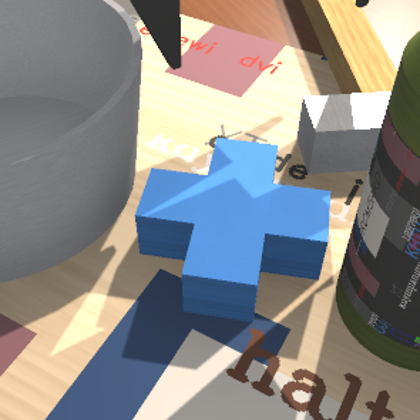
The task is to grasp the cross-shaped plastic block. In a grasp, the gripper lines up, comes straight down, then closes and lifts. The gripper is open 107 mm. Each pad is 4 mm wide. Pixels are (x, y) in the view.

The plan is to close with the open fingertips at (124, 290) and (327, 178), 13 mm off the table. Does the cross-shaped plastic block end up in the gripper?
Yes.
